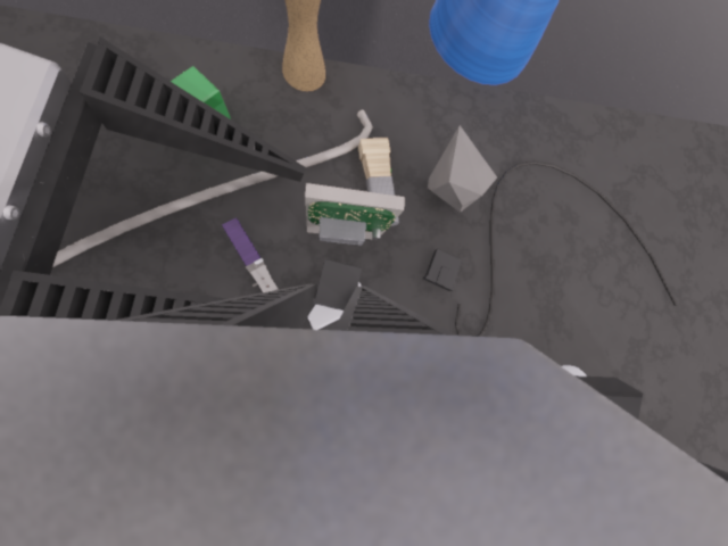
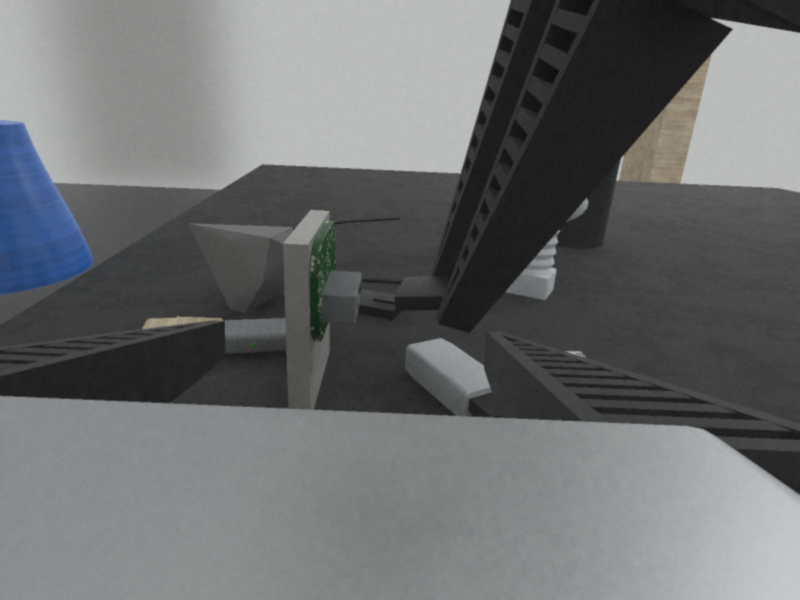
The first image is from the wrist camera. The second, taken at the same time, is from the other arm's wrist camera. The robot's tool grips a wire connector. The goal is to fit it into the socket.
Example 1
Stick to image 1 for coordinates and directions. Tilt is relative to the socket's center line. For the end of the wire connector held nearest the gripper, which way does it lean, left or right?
left
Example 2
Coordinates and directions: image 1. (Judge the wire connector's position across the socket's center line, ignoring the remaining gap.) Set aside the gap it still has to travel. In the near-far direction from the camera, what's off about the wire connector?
It's too near the camera.
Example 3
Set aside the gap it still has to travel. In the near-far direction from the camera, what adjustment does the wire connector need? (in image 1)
Move it farther from the camera.
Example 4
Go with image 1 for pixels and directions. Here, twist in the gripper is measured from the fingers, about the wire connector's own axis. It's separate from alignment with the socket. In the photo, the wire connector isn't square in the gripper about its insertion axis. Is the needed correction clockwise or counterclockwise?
Counterclockwise
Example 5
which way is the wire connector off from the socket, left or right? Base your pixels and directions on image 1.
right
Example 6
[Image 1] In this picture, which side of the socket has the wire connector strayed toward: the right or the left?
It has strayed toward the right.
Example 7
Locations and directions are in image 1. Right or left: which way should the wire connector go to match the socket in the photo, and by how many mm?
Left, 1.9 mm
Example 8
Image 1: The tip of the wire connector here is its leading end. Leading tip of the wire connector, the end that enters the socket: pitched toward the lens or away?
Away
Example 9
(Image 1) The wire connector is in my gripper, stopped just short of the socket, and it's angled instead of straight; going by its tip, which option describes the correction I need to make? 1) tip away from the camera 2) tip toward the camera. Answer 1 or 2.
2
